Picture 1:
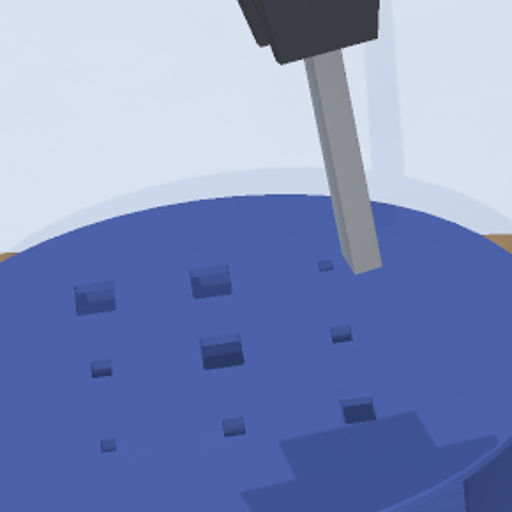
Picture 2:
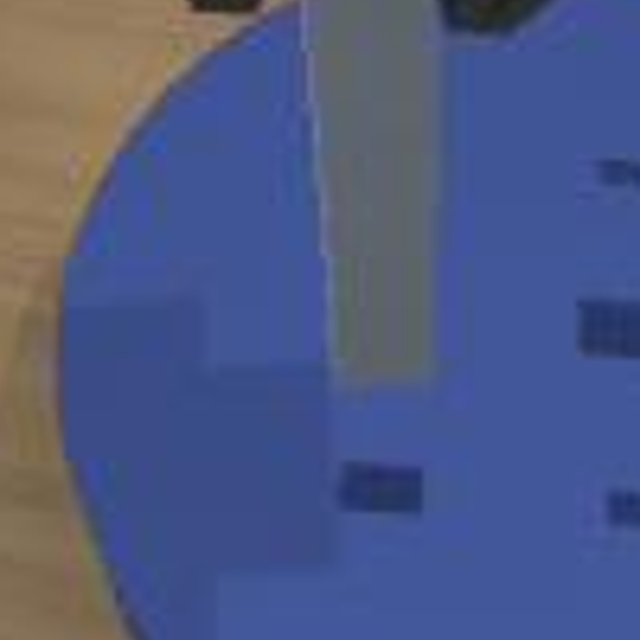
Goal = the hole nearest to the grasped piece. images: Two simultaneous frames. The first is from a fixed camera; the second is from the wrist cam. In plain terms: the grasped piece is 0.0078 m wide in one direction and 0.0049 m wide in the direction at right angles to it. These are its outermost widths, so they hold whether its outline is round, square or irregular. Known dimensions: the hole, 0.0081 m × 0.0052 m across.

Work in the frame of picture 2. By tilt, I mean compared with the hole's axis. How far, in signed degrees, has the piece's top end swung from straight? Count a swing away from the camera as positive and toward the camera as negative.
+5°
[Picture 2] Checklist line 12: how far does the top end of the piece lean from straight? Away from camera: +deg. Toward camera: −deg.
5°
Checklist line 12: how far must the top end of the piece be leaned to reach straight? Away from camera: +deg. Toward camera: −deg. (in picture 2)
-5°
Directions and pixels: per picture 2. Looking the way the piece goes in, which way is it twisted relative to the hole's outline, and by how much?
Counterclockwise, 9°
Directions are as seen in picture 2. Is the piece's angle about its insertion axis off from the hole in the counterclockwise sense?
Yes.
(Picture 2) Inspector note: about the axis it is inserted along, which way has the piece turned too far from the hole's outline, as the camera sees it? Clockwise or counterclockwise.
counterclockwise
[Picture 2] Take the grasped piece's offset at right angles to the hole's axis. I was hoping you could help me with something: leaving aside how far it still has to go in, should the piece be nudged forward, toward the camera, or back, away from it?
back
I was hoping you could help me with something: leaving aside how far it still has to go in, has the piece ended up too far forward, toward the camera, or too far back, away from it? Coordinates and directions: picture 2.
forward
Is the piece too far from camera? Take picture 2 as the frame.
No
